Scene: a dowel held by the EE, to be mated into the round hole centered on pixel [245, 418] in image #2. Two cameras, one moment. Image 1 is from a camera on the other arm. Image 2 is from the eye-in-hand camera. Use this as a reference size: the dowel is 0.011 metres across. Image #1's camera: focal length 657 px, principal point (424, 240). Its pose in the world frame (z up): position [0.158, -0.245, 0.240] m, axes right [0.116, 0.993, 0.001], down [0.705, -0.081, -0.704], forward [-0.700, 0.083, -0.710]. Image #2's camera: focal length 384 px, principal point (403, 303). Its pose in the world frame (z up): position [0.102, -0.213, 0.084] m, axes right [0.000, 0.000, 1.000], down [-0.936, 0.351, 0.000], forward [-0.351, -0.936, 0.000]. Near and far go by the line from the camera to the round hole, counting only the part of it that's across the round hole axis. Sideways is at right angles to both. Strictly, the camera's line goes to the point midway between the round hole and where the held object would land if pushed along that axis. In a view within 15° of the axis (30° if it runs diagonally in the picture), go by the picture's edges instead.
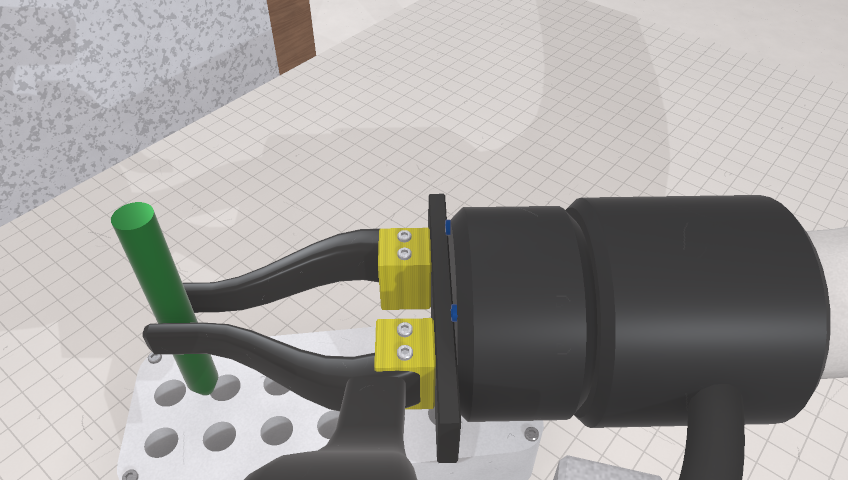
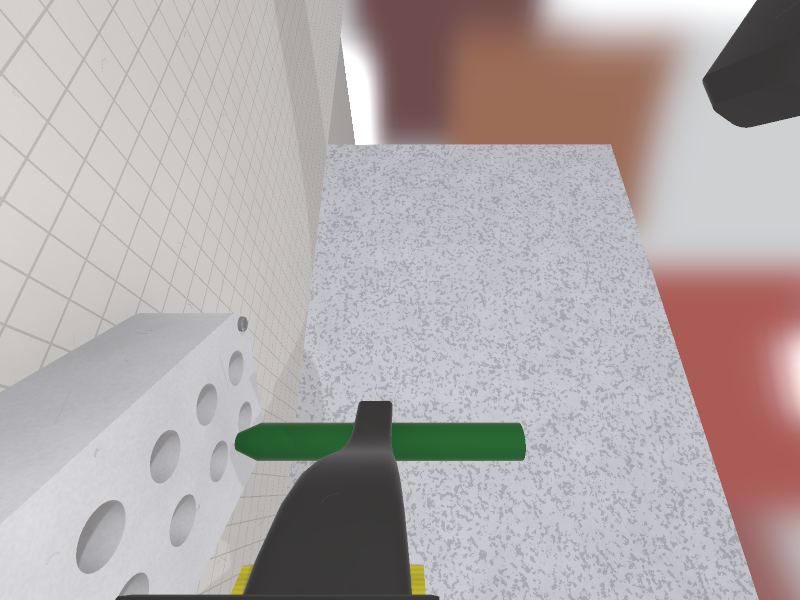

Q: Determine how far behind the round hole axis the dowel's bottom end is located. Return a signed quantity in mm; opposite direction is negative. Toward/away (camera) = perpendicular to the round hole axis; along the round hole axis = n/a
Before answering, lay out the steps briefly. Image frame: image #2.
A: Image #2: tip at (238, 441), round hole at (245, 418)
Image #1: tip at (206, 389), round hole at (170, 392)
Let g be the gap along the axis, d the offset away from image #2's camera, and s the offset downward in image #2
s ≈ 7.0 mm
In image #2 it looks -1.2 mm out along the axis: 0.93 g + 0.37 d - 0.01 s = -1.2
In image #1 it looks -4.9 mm out along the axis: 0.6 g + 0.74 d + 0.3 s = -4.9
Solving: g = 3.8 mm, d = -12.5 mm
So: -12.5
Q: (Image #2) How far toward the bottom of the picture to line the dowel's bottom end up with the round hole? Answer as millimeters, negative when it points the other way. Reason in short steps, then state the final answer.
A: Tip at (238, 441), round hole at (245, 418)
Gap along the axis ≈ 3.8 mm
Pushed straight in, it lands at (226, 441)
Its miss has a component of 23.1 px toward the bottom of the picture
Scale that way ≈ 3.29 px/mm
Offset = 23.1 / 3.29 = 7.0 mm
So: -7.0
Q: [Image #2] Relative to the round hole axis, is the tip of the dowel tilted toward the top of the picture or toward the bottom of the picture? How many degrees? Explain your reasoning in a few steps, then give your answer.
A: Tip at (238, 441)
50 mm back along its center line: (403, 441)
If it were straight, that would be at (403, 441)
The difference has a component of 0.0 px toward the top of the picture
At about 3.5 px/mm, that's 0.0 / 3.5 = 0.0 mm
Its rear end leans asin(0.0 / 50) = 0° that way
So: 0°
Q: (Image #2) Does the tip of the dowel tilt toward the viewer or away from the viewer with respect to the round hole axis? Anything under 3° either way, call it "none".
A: none
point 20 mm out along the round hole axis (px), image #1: (154, 361)
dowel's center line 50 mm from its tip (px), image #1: (168, 300)
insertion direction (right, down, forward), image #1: [0.00, 0.70, 0.71]
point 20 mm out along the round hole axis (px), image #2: (303, 418)
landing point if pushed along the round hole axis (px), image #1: (209, 394)
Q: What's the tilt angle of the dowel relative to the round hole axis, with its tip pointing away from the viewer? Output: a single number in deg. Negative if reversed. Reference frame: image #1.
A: 0
